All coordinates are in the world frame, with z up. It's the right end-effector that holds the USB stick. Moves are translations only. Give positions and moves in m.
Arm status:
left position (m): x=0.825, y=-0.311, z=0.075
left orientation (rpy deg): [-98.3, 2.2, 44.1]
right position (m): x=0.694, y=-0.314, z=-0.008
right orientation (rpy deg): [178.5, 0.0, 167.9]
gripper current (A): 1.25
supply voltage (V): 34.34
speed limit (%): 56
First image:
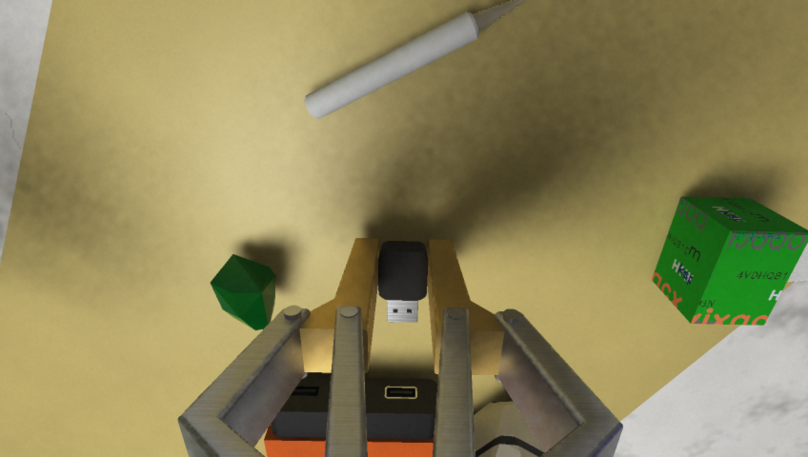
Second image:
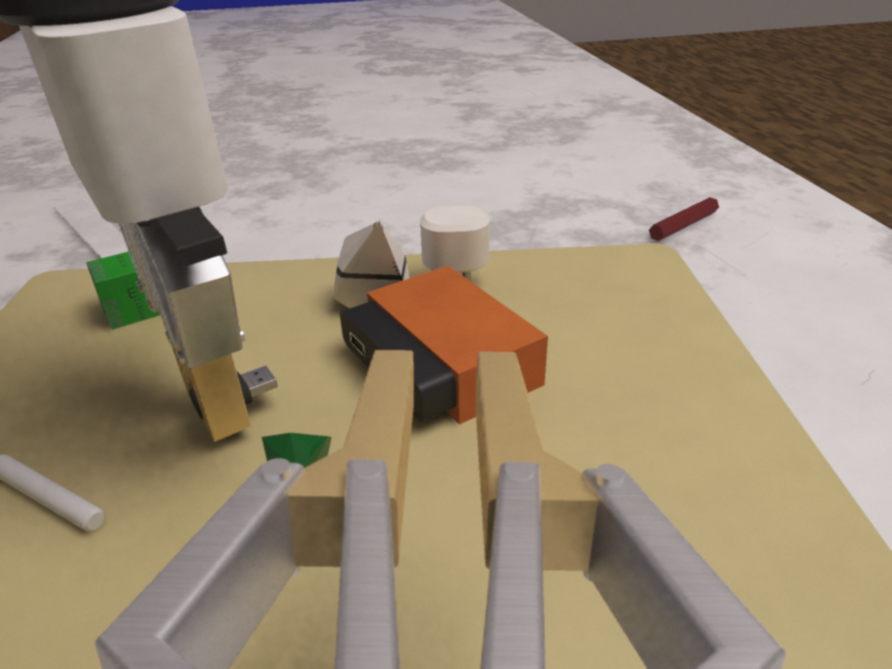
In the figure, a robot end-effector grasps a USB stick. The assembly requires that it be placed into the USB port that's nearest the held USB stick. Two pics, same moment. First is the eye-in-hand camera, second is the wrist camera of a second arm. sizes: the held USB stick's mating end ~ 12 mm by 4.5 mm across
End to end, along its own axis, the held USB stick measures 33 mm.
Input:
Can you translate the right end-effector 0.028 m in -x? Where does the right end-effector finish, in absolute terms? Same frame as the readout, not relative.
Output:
x=0.666, y=-0.314, z=-0.008
